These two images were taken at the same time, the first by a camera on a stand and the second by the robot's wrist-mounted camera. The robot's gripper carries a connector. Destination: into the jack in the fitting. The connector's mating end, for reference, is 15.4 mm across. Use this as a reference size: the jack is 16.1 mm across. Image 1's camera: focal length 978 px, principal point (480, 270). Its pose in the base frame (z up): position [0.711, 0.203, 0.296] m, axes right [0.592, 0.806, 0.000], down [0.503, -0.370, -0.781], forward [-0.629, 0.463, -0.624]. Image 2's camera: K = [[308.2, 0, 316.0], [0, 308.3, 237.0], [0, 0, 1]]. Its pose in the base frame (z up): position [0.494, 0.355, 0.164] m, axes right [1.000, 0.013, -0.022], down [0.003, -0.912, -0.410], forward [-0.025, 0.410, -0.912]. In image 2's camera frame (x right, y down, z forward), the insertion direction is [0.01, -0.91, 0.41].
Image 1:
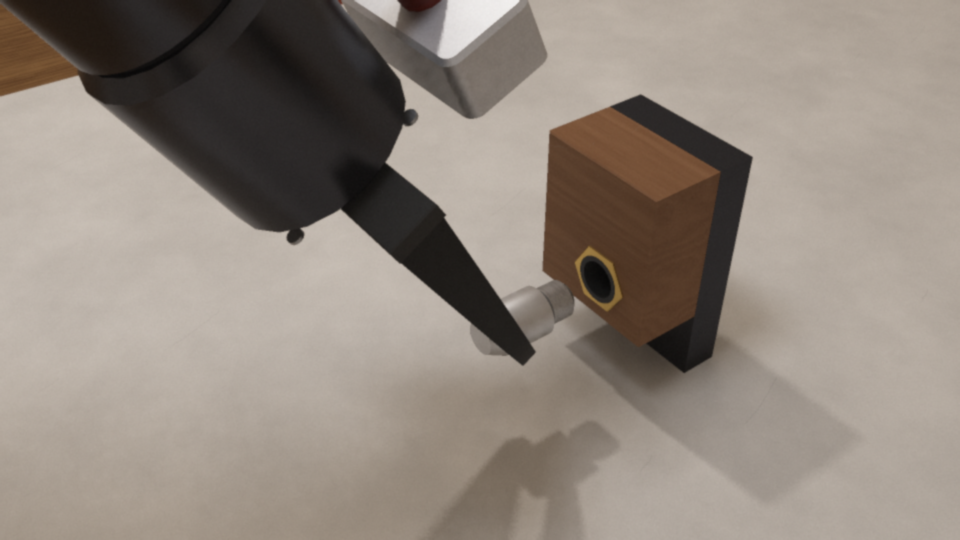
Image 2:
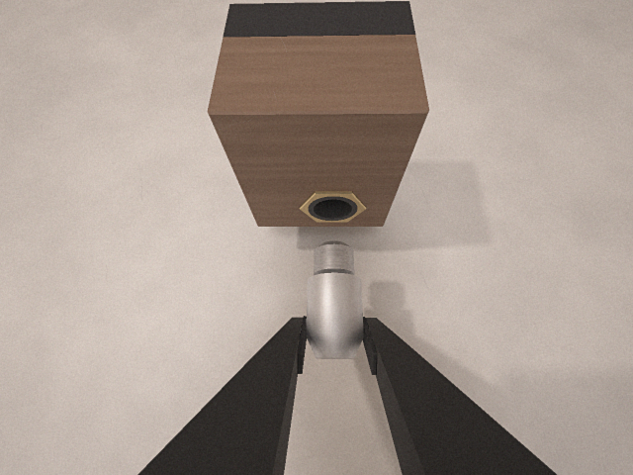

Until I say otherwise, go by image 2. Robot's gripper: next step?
It's lined up and straight, so guide it straight in.
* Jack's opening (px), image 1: (597, 279)
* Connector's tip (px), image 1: (565, 295)
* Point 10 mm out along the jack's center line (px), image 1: (578, 289)
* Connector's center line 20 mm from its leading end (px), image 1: (525, 316)
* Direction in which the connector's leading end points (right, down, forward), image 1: [0.81, -0.37, 0.46]
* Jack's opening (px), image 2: (332, 209)
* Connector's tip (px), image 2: (333, 246)
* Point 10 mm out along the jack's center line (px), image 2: (332, 231)
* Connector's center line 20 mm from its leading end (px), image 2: (334, 296)
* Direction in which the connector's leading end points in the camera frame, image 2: [0.01, -0.91, 0.41]
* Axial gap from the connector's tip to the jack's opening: 16.6 mm
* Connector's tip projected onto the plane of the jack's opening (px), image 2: (333, 209)
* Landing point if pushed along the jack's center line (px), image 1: (597, 279)
